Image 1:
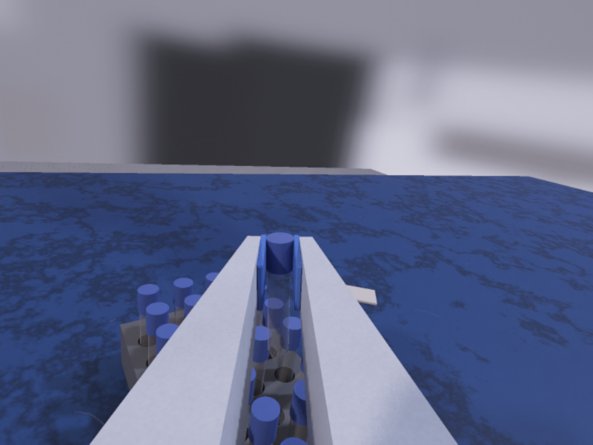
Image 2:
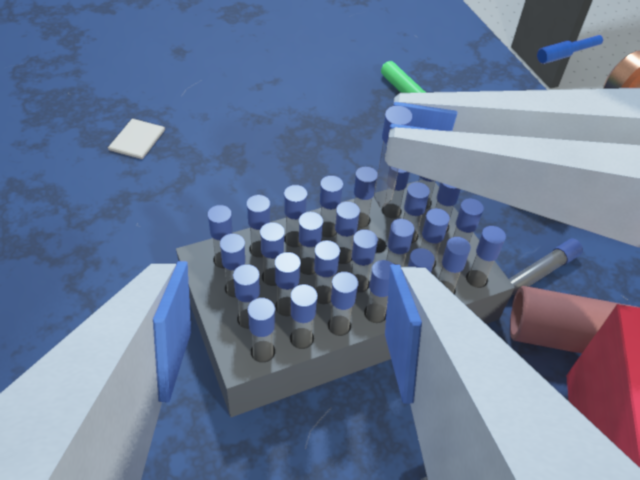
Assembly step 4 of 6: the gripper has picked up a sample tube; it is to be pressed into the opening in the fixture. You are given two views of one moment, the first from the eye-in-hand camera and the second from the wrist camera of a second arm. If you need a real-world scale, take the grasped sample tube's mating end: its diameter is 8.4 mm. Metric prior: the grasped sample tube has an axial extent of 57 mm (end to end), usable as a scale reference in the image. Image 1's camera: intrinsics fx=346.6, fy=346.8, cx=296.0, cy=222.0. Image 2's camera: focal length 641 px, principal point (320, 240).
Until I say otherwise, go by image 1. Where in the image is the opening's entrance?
(272, 415)
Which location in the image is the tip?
(277, 362)
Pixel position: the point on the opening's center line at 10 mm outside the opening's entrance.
(275, 398)
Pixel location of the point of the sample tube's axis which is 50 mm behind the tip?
(279, 254)
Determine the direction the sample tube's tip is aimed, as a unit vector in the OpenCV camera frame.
[-0.03, 0.93, 0.36]
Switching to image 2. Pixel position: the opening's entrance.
(375, 245)
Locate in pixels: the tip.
(381, 206)
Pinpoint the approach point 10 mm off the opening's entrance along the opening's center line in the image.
(378, 231)
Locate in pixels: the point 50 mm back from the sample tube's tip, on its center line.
(396, 127)
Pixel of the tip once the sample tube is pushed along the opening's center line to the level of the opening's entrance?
(374, 246)
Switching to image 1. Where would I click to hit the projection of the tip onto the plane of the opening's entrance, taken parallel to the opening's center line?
(270, 413)
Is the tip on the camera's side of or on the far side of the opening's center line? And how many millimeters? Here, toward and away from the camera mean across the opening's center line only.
far side, 1 mm
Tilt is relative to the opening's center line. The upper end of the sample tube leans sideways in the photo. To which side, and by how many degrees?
Left, 6°
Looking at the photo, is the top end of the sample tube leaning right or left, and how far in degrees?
Left, 6°
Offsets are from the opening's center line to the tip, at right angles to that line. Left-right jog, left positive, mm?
-1 mm
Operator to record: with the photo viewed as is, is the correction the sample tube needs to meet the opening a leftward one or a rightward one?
Rightward
